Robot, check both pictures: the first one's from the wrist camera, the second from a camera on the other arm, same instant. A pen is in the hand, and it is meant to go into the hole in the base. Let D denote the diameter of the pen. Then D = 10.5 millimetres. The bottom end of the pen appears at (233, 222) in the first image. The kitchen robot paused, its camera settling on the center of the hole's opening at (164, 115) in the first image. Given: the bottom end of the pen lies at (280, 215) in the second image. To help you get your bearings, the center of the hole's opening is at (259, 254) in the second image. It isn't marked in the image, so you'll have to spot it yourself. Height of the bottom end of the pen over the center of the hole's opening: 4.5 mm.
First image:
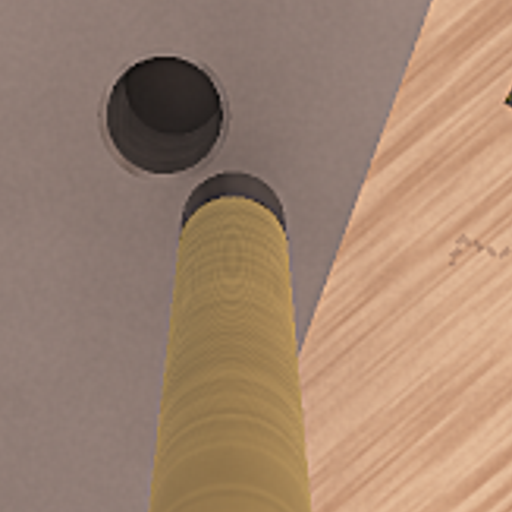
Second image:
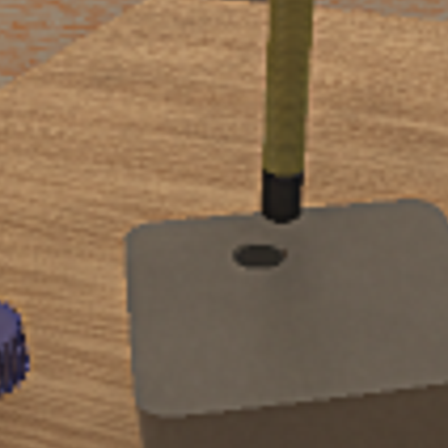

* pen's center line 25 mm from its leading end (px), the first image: (232, 278)
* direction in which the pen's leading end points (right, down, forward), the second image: [-0.06, 0.87, 0.49]
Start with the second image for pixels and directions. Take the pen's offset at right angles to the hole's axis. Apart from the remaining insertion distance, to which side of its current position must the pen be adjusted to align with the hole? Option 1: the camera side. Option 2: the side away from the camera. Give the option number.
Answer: 1
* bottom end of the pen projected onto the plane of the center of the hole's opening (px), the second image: (280, 231)
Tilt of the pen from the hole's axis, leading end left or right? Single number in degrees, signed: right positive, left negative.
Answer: -3
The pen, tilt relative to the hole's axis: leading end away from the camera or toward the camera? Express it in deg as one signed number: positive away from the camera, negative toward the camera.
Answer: -2
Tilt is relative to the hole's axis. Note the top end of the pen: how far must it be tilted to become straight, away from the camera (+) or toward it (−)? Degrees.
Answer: -2°
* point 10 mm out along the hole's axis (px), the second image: (259, 218)
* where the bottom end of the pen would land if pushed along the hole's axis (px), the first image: (233, 215)
